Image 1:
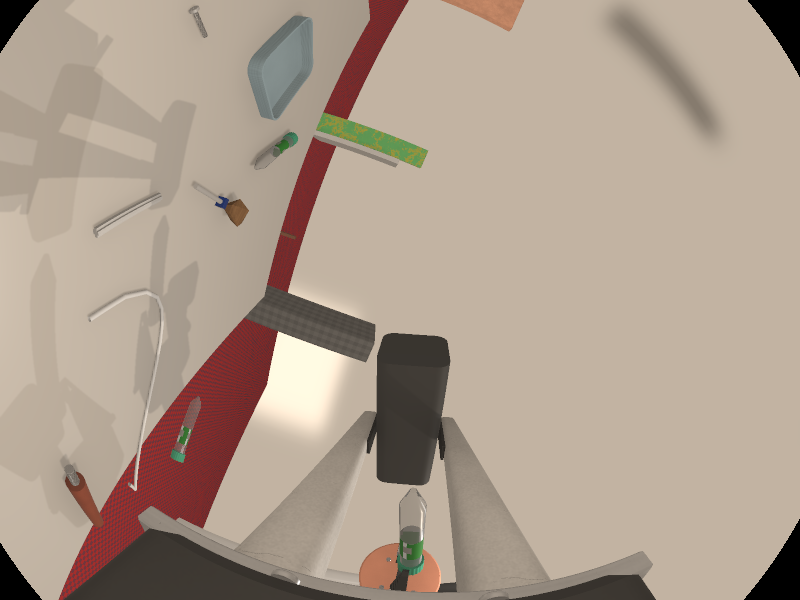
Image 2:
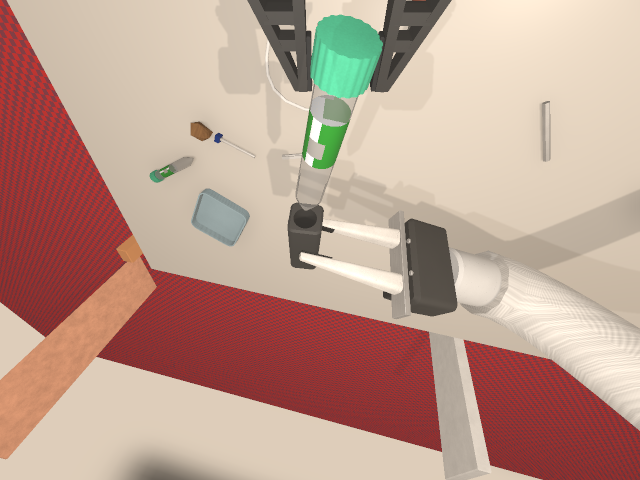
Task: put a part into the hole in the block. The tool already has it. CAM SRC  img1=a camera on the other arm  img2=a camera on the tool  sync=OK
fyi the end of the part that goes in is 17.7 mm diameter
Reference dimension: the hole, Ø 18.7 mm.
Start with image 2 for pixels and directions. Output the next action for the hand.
Tilt the part's back end 6 deg to the left and 5 deg further from the camera, pivoting on its tip. Shift the part 6.0 mm further from the camera. Then push it straight in.
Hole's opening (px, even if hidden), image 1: (406, 466)
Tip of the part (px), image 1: (413, 490)
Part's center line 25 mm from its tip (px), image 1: (412, 513)
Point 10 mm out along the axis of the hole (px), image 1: (404, 476)
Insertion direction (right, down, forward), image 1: [0.04, -0.95, -0.31]
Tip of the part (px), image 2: (305, 207)
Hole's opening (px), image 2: (305, 218)
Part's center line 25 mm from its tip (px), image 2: (310, 187)
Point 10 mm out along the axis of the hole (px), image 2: (305, 211)
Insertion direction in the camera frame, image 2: [-0.07, 0.46, 0.88]
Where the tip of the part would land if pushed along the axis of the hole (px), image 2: (305, 224)
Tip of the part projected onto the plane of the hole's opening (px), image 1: (416, 468)

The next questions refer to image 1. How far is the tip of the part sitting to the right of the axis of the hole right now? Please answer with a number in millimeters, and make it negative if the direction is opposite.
6.0

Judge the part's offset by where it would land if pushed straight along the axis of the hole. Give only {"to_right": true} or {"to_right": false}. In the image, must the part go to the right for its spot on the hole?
{"to_right": false}
